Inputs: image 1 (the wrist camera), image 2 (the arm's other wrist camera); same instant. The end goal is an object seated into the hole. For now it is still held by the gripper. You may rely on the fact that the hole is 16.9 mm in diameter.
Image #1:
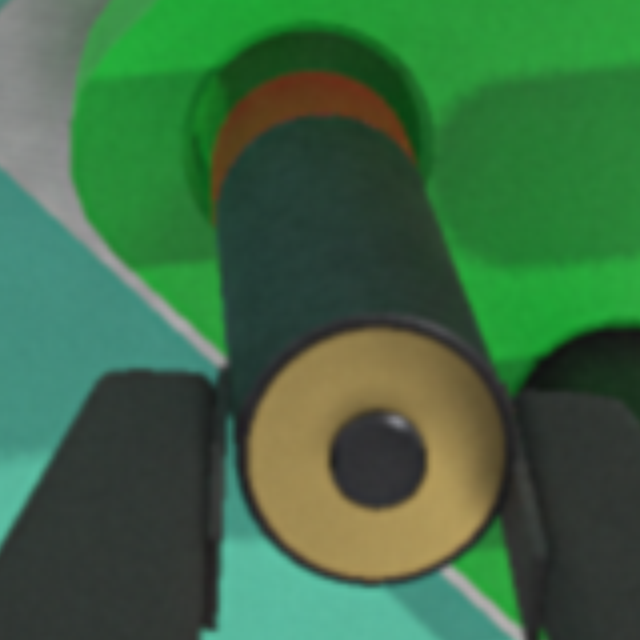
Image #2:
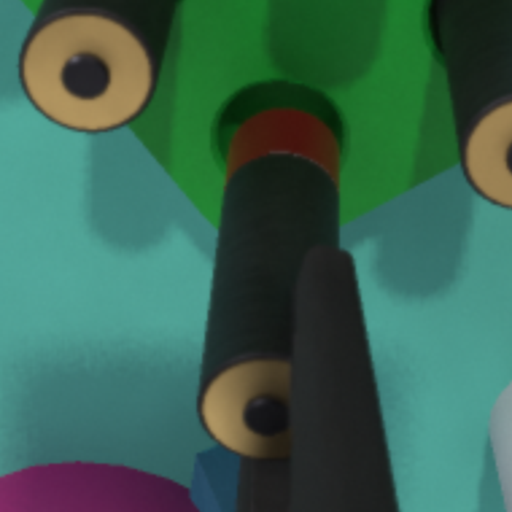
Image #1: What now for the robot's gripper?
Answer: It's lined up and straight, so push it straight in.
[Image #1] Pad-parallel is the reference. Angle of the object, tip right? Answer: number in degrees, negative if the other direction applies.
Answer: -2.8
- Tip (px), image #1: x=310, y=168
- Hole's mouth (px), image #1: x=308, y=145
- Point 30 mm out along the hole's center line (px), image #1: x=339, y=284
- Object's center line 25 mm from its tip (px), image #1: x=338, y=286
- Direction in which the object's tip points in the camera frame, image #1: [-0.04, -0.10, 0.99]
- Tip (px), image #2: x=284, y=155
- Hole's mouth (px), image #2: x=280, y=140
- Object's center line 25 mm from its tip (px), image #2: x=277, y=266
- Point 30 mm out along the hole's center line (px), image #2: x=271, y=272
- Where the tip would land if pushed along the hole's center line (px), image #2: x=285, y=142
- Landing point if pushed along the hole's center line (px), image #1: x=307, y=154
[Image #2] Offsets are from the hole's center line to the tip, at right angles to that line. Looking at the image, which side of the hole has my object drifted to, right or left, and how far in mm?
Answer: Right, 0.7 mm
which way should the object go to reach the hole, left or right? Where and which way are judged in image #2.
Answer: left
